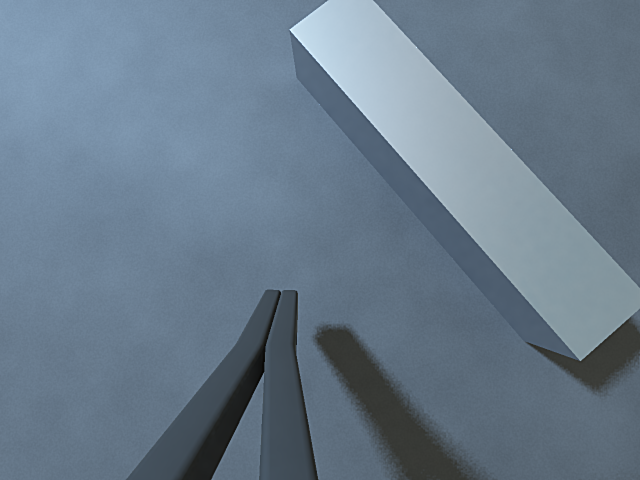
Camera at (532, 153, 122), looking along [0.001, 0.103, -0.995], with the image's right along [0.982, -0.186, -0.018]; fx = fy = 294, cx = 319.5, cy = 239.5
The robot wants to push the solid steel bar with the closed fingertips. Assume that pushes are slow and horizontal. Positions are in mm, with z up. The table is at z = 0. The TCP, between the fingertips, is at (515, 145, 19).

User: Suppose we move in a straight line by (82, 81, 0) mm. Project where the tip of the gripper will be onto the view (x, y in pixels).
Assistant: (460, 43)

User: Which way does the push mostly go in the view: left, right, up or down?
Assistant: up

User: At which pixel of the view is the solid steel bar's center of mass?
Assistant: (443, 169)

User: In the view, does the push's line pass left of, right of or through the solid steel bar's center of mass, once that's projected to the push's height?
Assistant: Left of it

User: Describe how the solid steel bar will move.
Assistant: It slides, and turns clockwise by about 40° (seen from above).

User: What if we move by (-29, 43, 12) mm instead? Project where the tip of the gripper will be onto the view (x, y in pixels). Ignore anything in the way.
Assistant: (163, 188)

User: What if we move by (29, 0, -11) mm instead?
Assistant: (361, 284)

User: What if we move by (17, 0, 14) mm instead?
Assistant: (331, 295)
